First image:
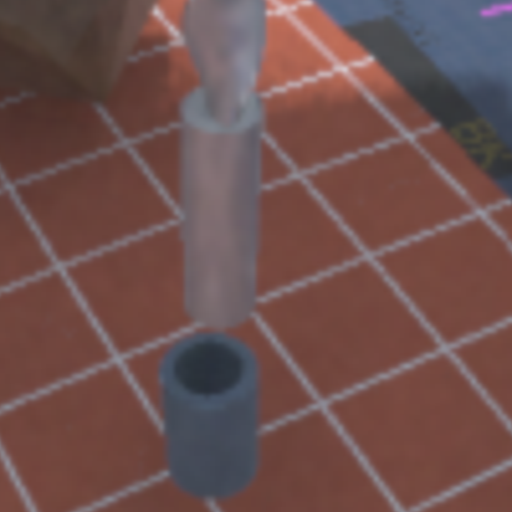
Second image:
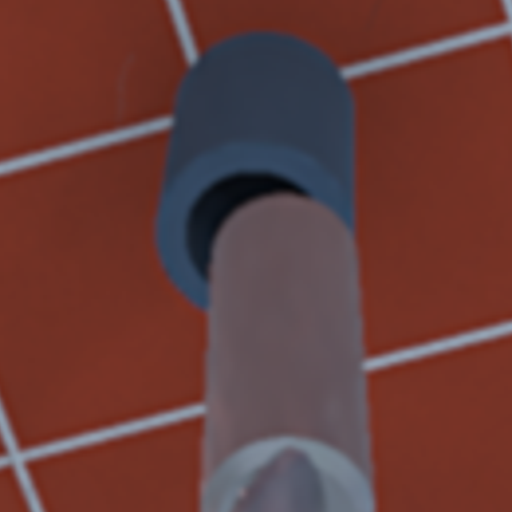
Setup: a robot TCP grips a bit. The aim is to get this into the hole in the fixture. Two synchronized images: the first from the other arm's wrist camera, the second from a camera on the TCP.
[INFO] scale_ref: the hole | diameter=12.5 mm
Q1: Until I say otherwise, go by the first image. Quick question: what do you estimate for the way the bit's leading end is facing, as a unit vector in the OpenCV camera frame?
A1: [-0.06, 0.55, 0.84]

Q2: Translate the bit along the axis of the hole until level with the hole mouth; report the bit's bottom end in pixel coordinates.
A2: (221, 351)

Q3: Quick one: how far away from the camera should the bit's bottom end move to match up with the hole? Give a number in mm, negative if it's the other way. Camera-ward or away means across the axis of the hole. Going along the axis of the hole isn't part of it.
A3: -3.7

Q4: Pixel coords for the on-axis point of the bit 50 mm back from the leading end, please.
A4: (222, 77)

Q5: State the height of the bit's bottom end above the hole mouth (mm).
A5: 11.8 mm

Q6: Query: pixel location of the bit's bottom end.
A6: (219, 307)

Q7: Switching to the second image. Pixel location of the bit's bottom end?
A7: (284, 256)

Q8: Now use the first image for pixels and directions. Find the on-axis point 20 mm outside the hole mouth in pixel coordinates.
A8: (205, 291)

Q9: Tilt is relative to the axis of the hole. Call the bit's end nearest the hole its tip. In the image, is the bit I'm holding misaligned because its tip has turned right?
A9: No

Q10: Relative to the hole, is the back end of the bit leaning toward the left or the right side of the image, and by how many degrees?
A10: Toward the right side, 1.5 degrees

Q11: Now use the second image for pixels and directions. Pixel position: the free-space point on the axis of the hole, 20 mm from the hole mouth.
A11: (247, 333)

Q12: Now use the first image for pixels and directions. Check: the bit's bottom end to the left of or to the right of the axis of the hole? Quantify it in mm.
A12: right, 2.3 mm

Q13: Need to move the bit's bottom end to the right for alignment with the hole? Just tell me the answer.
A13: no

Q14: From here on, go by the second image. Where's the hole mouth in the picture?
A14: (255, 236)

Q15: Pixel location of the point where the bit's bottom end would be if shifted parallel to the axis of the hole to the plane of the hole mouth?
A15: (287, 201)

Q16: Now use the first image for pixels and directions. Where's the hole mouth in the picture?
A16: (208, 368)

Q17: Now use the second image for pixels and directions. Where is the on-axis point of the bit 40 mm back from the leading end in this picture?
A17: (287, 485)
